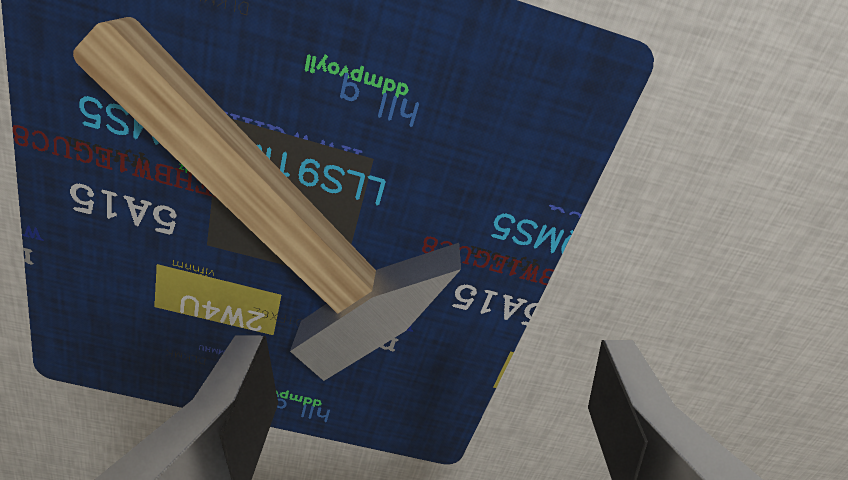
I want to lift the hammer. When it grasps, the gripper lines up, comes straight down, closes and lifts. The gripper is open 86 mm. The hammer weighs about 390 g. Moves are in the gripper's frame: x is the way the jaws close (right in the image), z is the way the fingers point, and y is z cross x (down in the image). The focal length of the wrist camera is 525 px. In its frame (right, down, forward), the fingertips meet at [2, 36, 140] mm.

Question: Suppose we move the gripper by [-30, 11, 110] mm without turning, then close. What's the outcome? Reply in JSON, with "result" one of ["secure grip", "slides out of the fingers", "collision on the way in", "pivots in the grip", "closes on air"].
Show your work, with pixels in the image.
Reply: Open fingertips: [275, 221] and [461, 223]
Their height above the table: 8 mm
Way in: a finger hits the hammer at [273, 250].
Answer: {"result": "collision on the way in"}

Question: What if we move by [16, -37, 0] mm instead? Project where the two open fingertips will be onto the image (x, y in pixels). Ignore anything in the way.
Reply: [318, 251] and [688, 254]

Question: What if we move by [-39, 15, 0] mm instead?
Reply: [144, 408] and [448, 412]

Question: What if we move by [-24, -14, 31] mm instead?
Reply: [215, 264] and [494, 267]

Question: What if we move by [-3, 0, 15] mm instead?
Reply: [277, 333] and [570, 337]
